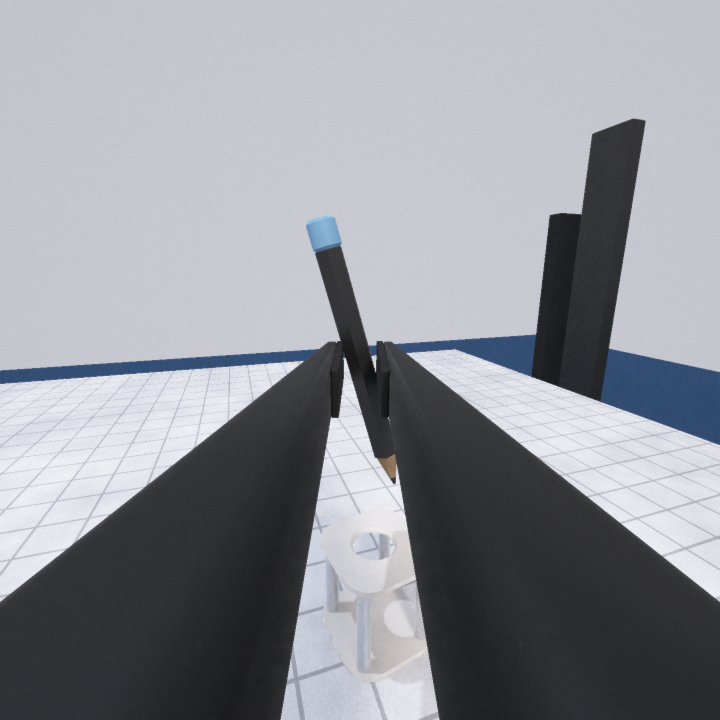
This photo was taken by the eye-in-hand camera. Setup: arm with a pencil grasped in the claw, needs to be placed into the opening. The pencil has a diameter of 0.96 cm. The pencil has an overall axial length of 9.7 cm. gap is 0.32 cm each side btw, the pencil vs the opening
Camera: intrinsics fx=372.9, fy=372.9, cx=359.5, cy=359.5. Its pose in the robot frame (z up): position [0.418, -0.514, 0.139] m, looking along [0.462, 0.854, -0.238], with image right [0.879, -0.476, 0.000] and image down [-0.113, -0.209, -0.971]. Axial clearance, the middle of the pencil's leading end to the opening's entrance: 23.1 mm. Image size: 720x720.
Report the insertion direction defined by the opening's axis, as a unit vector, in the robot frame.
[0.00, 0.00, -1.00]

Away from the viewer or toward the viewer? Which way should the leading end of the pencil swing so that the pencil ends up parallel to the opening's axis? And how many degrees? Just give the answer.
Toward, 1°

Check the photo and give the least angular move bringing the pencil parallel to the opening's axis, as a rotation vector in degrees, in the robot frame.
[7, 14, 0]

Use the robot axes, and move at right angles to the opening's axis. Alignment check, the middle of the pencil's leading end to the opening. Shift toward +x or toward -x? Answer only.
-x

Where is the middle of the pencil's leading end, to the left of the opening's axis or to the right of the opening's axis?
Right

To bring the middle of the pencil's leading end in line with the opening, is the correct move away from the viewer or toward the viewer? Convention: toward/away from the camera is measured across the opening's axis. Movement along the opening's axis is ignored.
Toward

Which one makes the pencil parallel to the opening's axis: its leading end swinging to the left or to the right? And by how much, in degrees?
Left, 15°

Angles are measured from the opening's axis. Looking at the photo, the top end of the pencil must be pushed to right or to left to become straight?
right

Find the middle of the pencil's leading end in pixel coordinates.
(394, 483)

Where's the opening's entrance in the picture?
(373, 542)

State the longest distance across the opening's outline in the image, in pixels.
42 px

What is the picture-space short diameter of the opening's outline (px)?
30 px

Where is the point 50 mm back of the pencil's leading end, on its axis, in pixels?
(359, 358)

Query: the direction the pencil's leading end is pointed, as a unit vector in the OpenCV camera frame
[0.27, 0.94, 0.23]

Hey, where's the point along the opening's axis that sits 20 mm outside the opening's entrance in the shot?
(374, 496)

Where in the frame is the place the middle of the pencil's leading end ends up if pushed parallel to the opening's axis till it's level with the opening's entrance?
(393, 536)
